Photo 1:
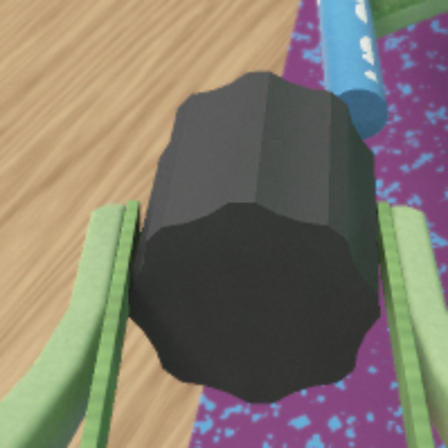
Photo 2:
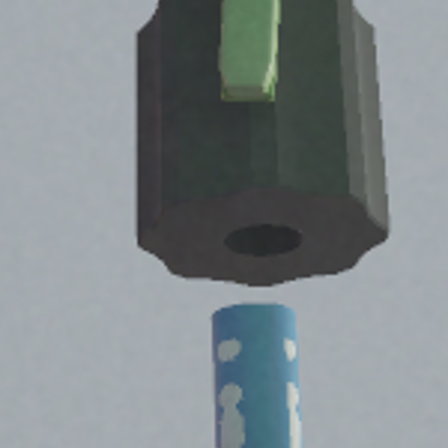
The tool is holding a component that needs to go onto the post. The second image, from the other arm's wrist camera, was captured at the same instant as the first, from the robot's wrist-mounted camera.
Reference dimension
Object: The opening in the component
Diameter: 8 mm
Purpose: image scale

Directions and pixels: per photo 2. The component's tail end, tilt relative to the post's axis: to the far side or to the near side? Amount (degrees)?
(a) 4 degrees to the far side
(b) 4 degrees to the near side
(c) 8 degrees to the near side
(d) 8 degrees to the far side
a
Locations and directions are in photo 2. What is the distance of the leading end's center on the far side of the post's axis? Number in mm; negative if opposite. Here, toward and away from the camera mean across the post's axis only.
12
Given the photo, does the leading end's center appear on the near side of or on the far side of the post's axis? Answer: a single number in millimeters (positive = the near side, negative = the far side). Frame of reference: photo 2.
-12
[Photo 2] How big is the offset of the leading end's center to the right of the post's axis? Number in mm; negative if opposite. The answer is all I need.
1
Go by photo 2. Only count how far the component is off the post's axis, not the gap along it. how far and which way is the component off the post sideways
1 mm right
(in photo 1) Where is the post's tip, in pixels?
(358, 114)
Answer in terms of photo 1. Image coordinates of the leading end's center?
(266, 162)
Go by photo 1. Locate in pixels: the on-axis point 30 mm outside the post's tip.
(379, 280)
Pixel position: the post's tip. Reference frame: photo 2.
(253, 315)
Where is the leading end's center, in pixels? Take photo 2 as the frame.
(263, 240)
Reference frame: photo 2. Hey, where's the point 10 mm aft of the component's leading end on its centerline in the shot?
(259, 151)
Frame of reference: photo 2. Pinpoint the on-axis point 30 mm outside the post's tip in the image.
(239, 21)
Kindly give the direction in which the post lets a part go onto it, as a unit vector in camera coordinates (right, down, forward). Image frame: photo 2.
[0.05, 0.93, -0.36]
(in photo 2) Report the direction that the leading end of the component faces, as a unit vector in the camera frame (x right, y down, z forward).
[0.05, 0.91, -0.42]
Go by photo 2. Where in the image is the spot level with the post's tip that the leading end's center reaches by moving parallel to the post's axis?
(269, 349)
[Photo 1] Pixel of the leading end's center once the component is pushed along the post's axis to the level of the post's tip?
(266, 108)
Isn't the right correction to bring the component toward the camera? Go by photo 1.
No
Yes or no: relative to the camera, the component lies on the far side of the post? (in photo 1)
No
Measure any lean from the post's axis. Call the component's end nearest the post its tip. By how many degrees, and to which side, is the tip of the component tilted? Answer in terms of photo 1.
4° to the right
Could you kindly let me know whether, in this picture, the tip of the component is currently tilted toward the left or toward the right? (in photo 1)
The tip is tilted toward the right.
